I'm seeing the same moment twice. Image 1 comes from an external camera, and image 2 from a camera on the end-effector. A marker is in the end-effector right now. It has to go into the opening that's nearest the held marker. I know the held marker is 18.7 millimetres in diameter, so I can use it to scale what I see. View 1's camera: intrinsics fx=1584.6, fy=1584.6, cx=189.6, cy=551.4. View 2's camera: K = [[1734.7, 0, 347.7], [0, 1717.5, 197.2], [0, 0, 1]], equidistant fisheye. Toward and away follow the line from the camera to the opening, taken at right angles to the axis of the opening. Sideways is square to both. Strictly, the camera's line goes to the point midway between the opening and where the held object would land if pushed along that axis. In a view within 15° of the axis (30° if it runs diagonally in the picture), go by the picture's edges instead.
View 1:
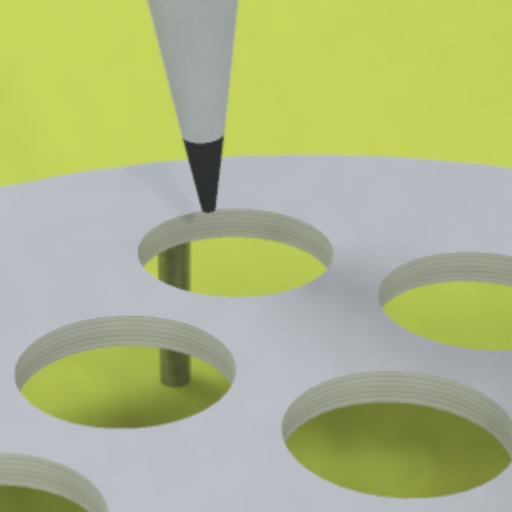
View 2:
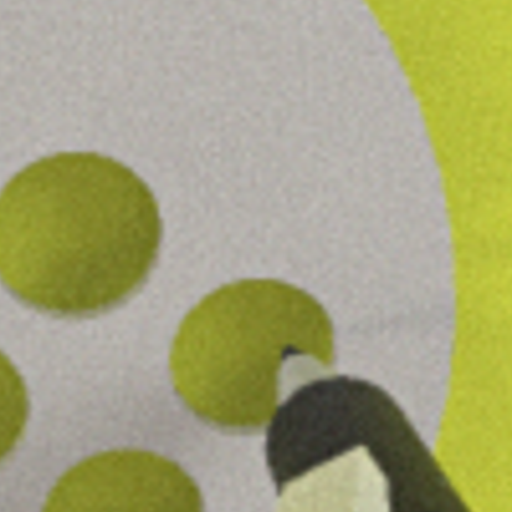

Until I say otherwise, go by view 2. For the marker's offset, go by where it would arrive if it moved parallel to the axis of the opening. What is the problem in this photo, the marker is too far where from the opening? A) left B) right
B

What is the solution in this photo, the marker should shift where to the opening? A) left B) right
A

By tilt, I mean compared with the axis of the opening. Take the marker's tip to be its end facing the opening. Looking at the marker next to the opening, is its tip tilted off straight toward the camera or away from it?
Its tip is tilted off away from the camera.

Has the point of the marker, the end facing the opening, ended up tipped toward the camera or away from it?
Away from it

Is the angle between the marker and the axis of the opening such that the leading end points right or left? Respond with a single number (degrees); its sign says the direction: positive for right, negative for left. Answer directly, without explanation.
0
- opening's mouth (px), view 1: (235, 250)
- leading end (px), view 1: (208, 209)
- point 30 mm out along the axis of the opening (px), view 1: (238, 29)
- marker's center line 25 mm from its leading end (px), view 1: (195, 30)
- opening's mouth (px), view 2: (255, 358)
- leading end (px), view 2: (288, 351)
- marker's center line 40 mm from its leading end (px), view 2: (331, 434)
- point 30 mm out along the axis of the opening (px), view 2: (291, 434)
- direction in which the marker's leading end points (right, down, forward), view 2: [-0.17, -0.19, 0.97]
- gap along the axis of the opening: 4.4 mm
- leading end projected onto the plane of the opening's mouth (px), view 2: (283, 341)
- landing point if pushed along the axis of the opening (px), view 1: (208, 239)
